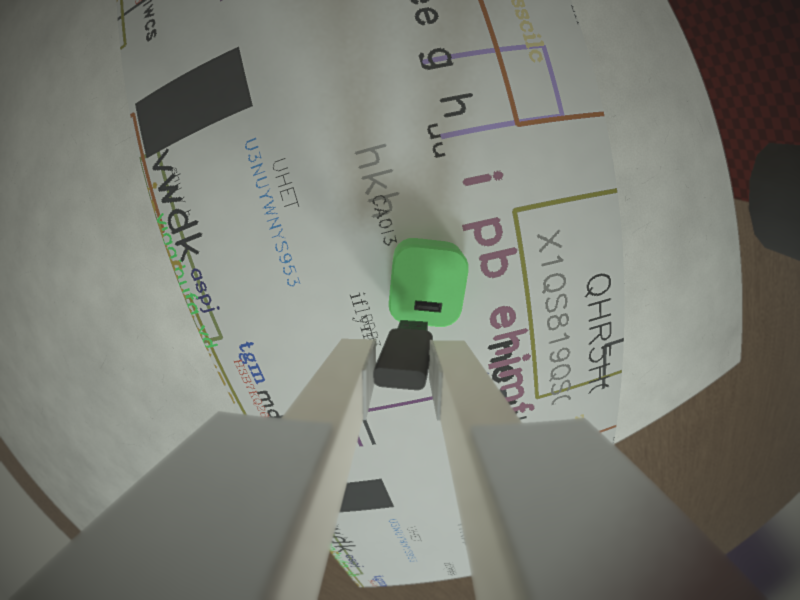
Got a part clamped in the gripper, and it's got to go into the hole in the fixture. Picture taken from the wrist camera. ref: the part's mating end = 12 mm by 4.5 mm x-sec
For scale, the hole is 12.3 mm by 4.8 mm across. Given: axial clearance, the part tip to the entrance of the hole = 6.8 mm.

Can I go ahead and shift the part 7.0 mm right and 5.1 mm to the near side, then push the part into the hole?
Not yet. Tilt the part's tail end 7° right, pivoting on its tip. Roll it 5° clockwise, as seen from its tail end. Then make that move, and guide it straight in.
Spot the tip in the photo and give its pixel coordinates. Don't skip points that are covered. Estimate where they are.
(414, 325)
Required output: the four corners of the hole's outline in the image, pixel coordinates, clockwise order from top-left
(414, 300), (442, 302), (441, 312), (413, 310)
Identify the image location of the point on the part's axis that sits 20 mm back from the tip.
(408, 346)
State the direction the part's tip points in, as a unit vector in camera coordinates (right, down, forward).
[0.15, -0.32, 0.94]
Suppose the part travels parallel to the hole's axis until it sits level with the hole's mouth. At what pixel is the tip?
(413, 318)
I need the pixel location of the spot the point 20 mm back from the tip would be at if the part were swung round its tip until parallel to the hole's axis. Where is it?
(415, 347)
